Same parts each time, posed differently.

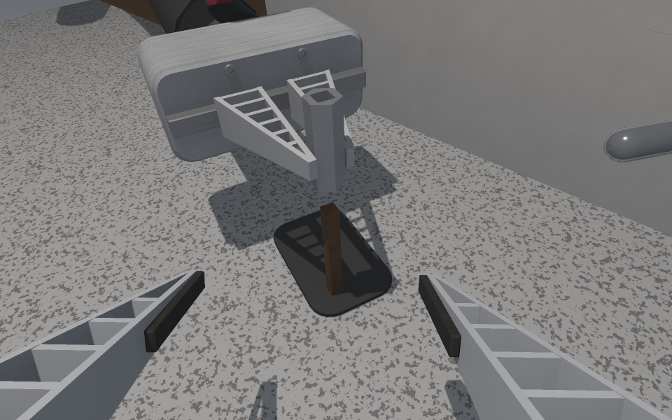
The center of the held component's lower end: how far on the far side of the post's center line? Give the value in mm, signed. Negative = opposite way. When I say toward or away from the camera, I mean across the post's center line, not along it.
0.0
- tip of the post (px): [329, 208]
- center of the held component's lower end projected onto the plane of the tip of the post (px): [329, 208]

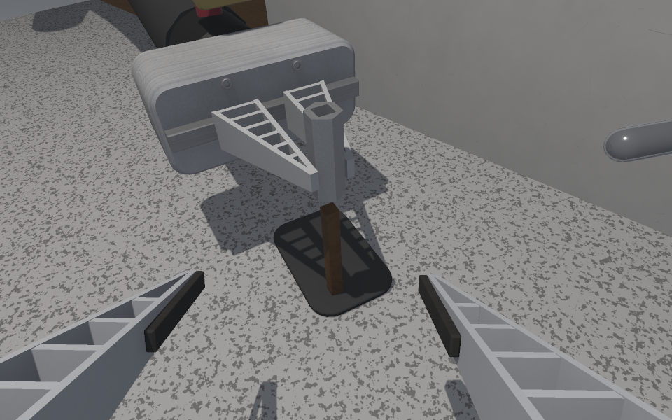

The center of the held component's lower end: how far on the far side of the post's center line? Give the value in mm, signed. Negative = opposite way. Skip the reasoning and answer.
0.2
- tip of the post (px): [329, 208]
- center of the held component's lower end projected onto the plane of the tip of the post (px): [329, 208]

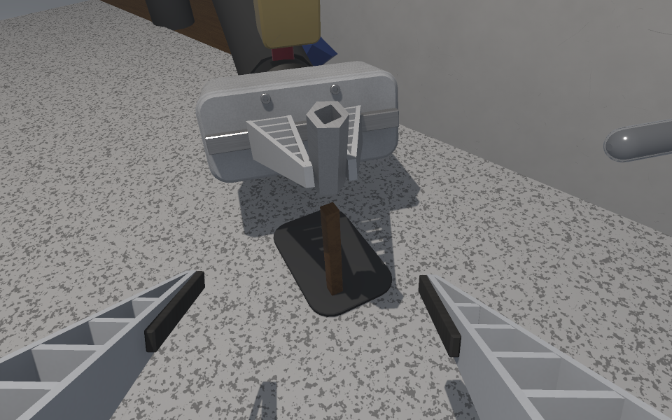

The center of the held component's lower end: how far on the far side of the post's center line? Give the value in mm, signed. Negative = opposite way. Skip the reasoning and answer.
1.2
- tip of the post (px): [329, 208]
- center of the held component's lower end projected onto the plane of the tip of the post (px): [329, 206]

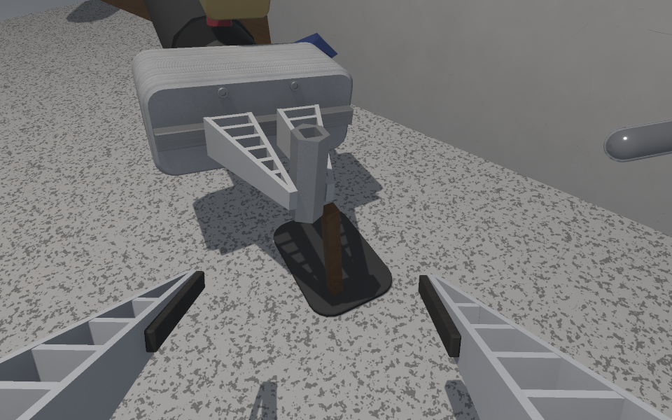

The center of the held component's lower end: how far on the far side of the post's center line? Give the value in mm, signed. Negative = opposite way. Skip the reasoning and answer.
-3.9
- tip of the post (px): [329, 208]
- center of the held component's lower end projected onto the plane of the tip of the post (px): [306, 217]

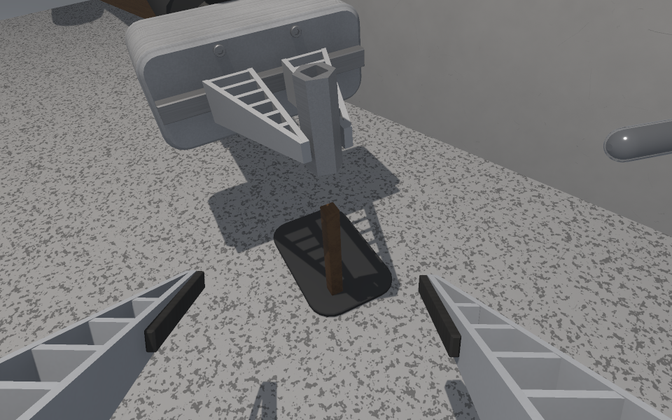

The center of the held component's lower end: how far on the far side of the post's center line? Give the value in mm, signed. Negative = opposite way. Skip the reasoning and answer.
-2.3
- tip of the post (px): [329, 208]
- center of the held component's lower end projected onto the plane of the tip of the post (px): [327, 212]
